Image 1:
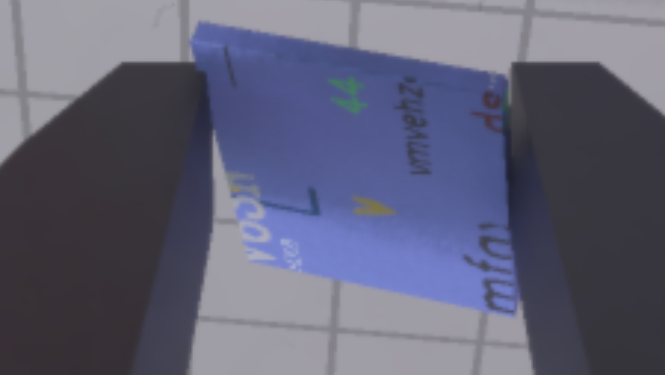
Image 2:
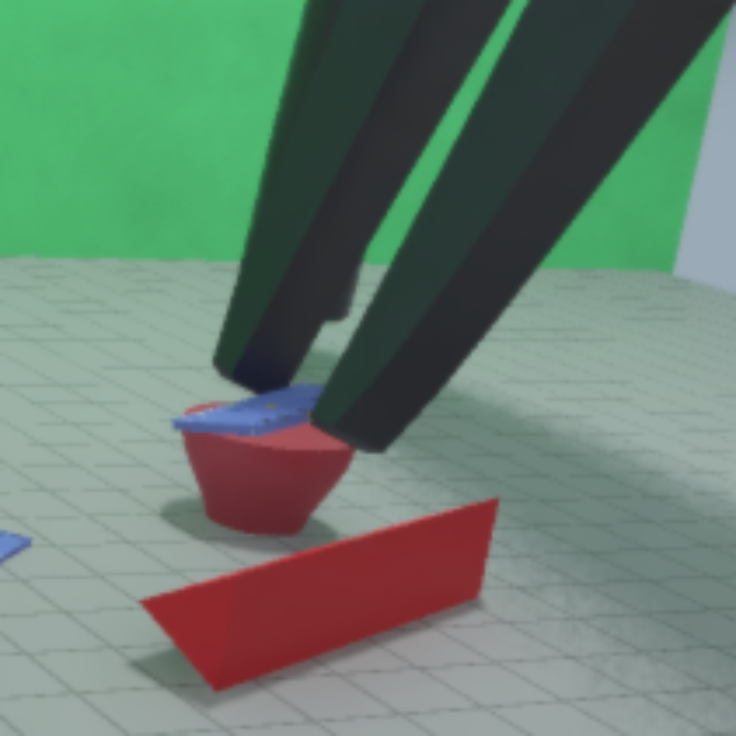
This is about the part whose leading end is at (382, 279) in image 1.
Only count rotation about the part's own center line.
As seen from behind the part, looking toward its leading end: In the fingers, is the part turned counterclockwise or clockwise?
clockwise
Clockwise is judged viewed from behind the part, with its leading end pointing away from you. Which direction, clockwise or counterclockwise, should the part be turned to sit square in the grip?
counterclockwise
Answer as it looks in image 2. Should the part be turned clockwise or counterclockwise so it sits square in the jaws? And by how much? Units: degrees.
clockwise, 16°
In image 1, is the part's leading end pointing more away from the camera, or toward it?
away
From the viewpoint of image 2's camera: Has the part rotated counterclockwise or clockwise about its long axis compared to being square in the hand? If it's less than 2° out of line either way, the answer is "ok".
counterclockwise
